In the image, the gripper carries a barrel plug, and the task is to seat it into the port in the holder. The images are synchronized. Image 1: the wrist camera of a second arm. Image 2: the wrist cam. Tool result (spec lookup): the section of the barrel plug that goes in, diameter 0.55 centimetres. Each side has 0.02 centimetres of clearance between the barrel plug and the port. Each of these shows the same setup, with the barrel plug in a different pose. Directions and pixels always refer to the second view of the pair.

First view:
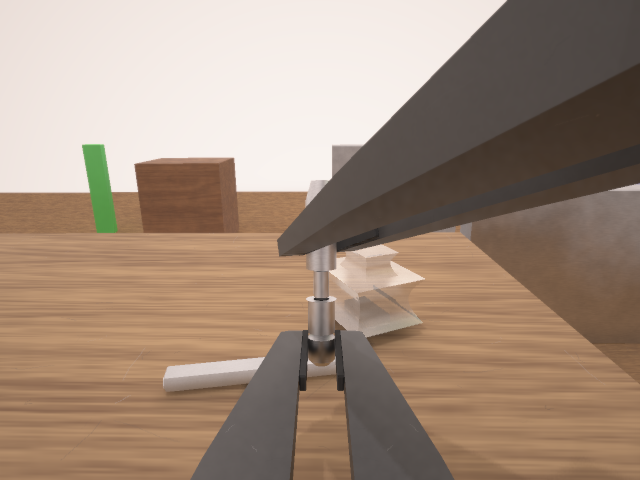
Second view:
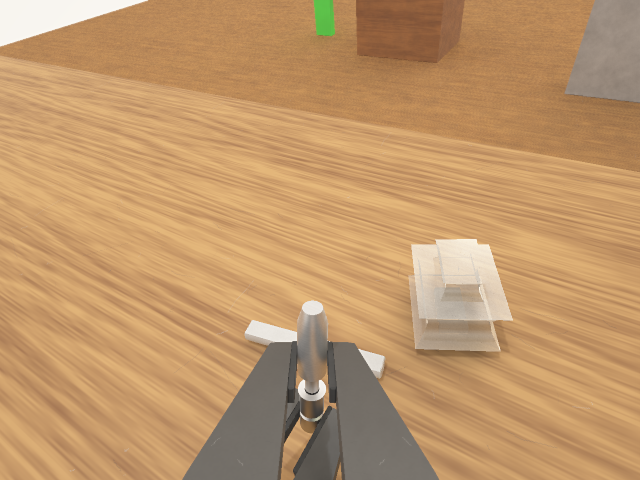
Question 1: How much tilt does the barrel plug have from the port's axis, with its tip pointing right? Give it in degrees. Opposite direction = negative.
0
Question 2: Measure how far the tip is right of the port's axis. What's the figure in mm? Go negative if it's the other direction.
0.0
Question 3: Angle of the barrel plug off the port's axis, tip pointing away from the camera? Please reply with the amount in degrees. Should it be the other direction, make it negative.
0
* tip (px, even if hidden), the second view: (312, 388)

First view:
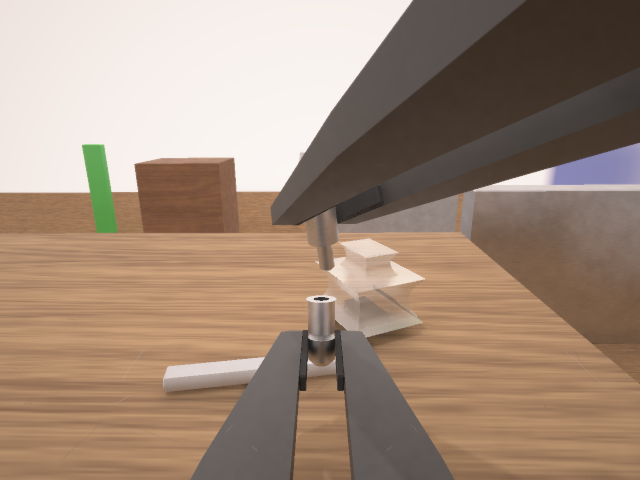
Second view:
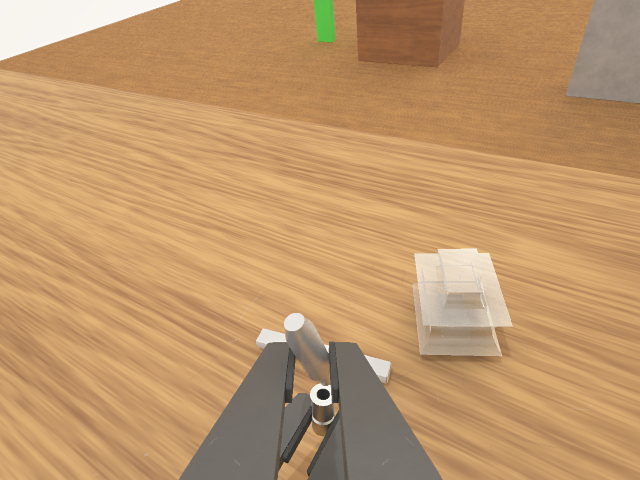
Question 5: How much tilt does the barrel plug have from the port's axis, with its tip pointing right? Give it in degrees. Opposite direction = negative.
15
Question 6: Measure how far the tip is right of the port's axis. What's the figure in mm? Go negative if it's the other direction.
1.4
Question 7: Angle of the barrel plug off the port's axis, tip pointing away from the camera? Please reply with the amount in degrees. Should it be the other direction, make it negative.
12
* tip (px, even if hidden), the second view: (326, 380)

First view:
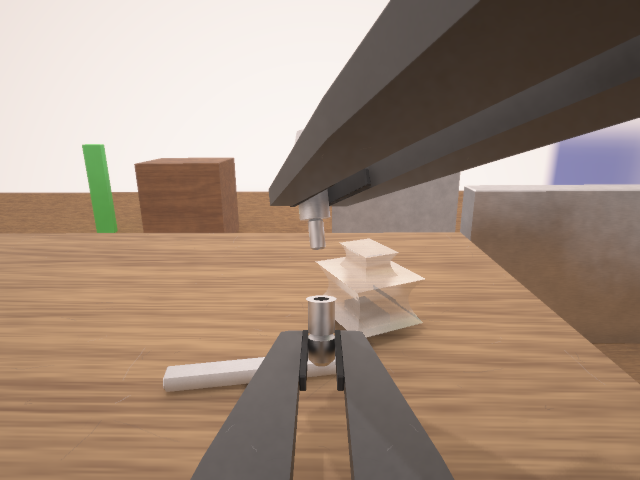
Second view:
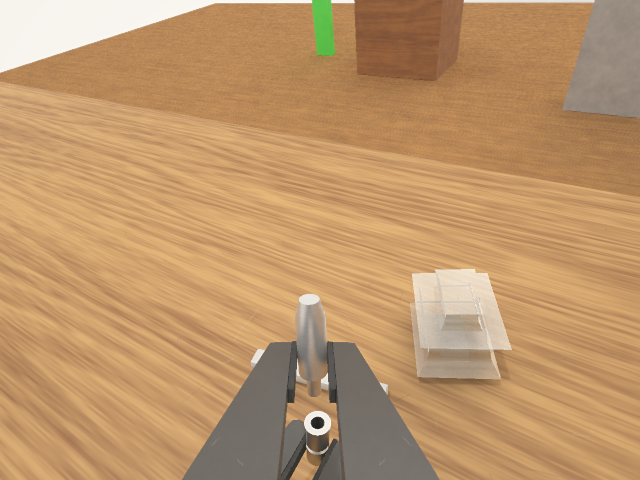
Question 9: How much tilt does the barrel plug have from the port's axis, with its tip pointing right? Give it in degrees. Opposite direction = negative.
2
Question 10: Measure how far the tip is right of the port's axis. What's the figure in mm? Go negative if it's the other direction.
-1.2
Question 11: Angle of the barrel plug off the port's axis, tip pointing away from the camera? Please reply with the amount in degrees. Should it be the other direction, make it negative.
-7
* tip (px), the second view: (314, 393)

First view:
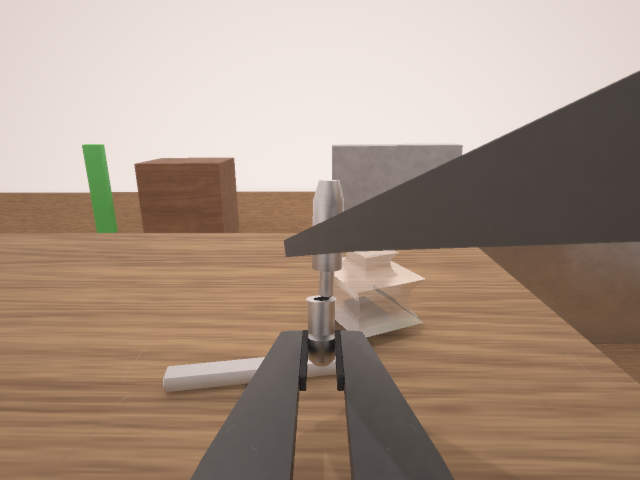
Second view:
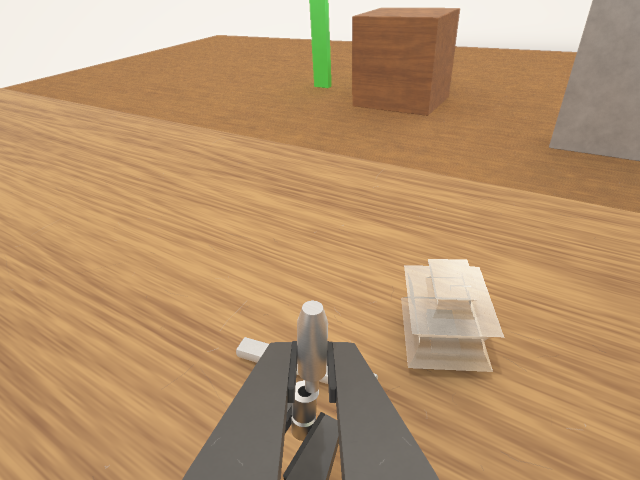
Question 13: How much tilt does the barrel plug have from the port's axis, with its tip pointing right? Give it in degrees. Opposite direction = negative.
2
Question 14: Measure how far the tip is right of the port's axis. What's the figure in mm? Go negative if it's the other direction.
2.7
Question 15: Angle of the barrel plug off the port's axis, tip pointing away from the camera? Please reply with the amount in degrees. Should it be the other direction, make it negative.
6
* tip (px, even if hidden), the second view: (312, 388)
